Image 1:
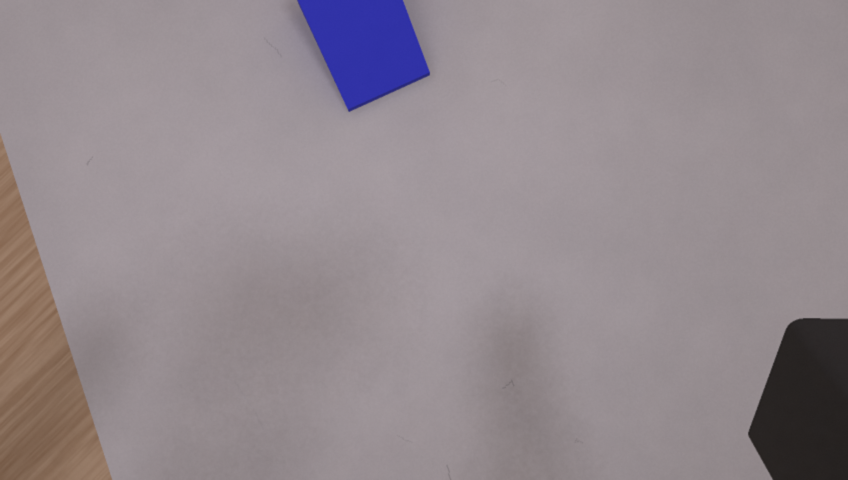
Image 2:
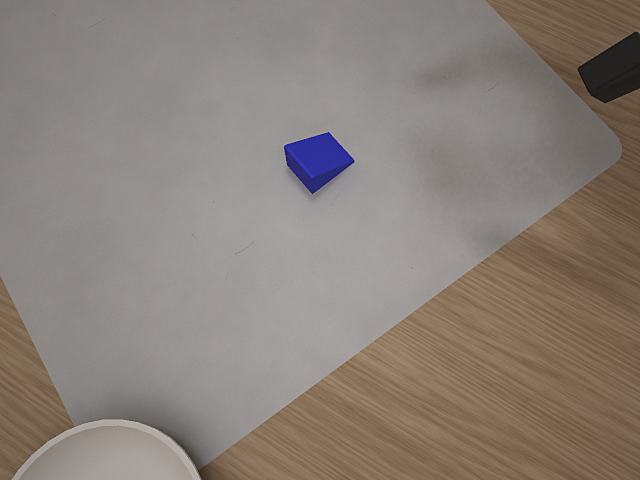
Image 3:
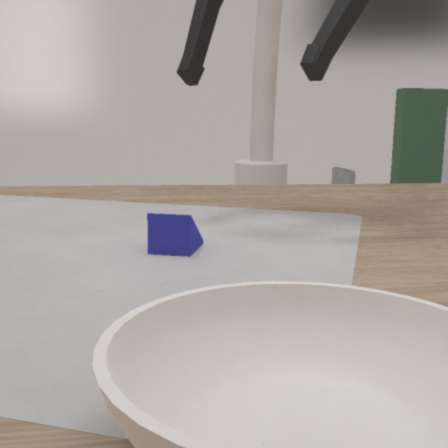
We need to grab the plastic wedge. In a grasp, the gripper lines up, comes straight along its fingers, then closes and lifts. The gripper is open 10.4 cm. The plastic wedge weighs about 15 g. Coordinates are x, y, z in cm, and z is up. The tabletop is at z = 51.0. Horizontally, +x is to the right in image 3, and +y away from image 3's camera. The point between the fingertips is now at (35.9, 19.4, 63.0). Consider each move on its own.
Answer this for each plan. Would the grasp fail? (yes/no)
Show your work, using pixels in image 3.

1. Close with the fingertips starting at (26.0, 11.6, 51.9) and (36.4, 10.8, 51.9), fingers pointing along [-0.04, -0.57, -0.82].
Open fingertips: (96, 235) and (252, 239)
Their height above the table: 0.9 cm
Way in: clear.
The fingers overlap it by 0.9 cm from their tips.
Width at the pads: 2.9 cm
Once gripped, the pads press on it head-on.
Weight: about 15 g
Center of mass: (174, 236)
The pads can hold that.
Answer: no

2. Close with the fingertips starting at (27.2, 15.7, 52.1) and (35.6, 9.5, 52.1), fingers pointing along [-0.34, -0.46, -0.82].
Open fingertips: (125, 222) and (241, 241)
Their height above the table: 1.1 cm
Way in: clear.
The fingers overlap it by 0.3 cm from their tips.
They meet a corner or a slope.
That's too steep for friction to hold.
Answer: yes
